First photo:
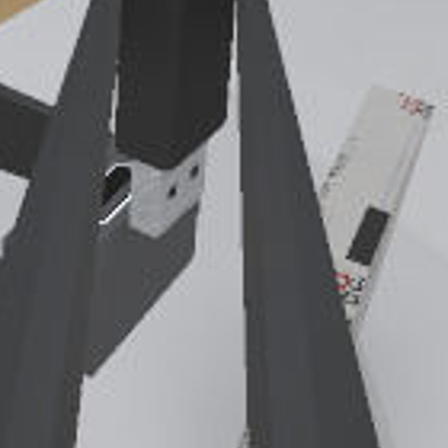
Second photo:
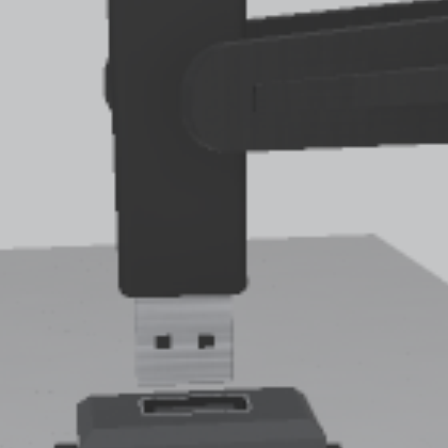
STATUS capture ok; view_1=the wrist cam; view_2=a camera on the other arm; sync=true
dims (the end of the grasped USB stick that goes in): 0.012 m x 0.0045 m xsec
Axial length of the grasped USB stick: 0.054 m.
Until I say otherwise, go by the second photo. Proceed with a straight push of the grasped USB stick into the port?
No. Turn the grasped USB stick 3 deg counterclockwise, as seen from its tail end. Shift the grasped USB stick 1.3 mm right and 8.5 mm toward the camera. Then guide it straight in.
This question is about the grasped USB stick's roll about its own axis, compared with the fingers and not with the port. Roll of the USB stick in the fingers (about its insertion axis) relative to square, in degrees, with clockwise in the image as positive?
31°
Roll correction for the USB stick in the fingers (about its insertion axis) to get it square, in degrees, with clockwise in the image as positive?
-31°
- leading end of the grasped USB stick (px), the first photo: (167,210)
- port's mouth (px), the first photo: (111,192)
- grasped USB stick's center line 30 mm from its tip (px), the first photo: (178,16)
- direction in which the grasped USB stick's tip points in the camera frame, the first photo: [-0.06, 0.89, 0.44]
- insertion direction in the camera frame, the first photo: [-0.05, 0.89, 0.45]
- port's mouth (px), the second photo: (195,404)
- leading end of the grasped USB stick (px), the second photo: (184,378)
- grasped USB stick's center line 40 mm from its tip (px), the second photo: (177,49)
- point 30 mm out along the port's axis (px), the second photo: (192,152)
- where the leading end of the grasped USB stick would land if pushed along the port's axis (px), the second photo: (184,380)
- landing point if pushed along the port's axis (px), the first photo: (167,211)
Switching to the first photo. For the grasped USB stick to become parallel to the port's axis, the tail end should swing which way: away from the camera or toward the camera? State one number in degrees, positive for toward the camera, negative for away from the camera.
1
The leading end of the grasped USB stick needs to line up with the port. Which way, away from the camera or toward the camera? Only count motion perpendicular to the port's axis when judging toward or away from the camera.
away
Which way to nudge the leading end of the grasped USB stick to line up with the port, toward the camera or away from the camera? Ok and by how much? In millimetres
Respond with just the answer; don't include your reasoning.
away, 3.8 mm
